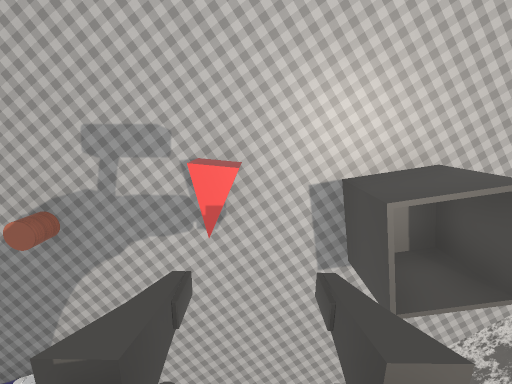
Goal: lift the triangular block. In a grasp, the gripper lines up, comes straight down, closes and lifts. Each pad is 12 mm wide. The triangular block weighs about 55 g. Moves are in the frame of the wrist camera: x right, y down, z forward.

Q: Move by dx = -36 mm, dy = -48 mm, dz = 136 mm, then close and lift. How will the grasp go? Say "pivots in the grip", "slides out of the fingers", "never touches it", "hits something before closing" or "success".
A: success

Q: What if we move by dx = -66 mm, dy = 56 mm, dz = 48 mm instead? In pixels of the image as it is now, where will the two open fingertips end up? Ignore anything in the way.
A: [106, 342] and [192, 344]

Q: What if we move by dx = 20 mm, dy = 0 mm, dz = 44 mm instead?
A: [242, 256] and [330, 257]

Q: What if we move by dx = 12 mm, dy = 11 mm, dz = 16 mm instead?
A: [224, 292] and [331, 293]

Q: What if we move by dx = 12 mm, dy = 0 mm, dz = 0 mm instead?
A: [220, 282] and [343, 284]

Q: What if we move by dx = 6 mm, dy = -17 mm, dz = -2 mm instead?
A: [204, 243] and [329, 245]

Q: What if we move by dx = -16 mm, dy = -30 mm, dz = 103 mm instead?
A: [204, 202] and [267, 203]
